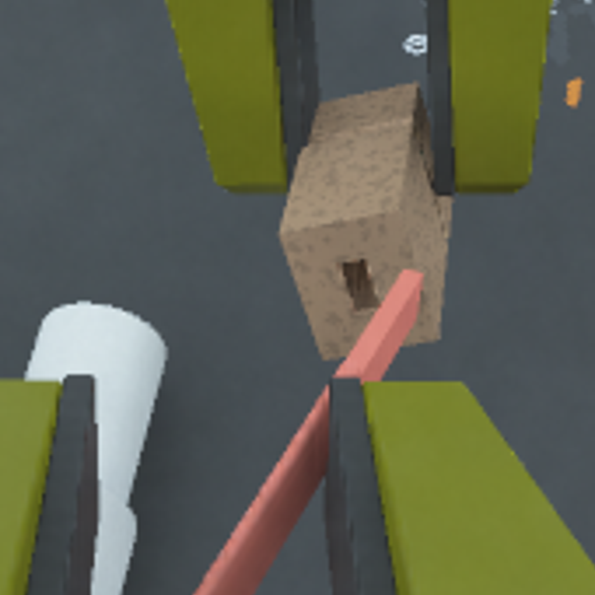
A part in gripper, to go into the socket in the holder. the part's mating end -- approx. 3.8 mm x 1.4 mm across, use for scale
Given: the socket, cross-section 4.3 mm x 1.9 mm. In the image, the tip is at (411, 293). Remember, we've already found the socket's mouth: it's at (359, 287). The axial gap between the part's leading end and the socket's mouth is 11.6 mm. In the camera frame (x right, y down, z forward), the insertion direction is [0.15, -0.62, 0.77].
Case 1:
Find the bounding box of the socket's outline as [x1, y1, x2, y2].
[340, 261, 378, 312]
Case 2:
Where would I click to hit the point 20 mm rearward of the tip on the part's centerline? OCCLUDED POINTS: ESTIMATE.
(312, 453)
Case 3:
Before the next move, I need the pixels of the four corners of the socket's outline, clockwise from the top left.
(340, 266), (363, 261), (378, 308), (355, 312)
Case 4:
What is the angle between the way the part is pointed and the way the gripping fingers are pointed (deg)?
24.2
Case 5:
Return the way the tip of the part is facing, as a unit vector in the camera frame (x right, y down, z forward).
[0.37, -0.57, 0.74]
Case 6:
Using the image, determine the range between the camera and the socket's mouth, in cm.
13.3 cm
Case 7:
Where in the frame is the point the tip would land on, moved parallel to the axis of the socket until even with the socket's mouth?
(421, 211)
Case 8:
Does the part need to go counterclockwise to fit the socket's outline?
Yes
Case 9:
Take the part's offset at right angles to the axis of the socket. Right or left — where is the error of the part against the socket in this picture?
Right
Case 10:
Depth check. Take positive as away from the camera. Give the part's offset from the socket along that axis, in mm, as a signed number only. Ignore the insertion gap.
-7.5
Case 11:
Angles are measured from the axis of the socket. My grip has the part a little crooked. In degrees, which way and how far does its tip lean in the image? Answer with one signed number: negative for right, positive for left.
-13.2°
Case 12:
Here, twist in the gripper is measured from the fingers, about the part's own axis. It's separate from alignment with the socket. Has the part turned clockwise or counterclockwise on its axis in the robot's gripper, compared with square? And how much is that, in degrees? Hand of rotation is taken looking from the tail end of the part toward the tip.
3.6° clockwise
